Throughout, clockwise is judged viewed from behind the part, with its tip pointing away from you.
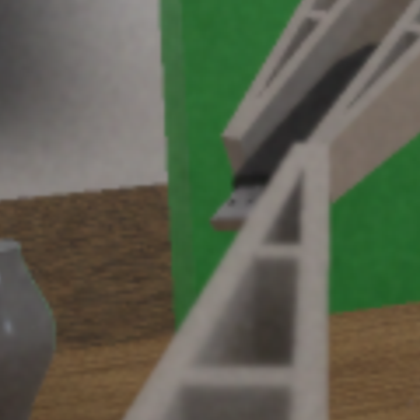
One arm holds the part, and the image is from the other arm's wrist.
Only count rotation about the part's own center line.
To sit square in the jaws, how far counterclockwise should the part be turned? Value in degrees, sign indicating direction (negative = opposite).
16.6
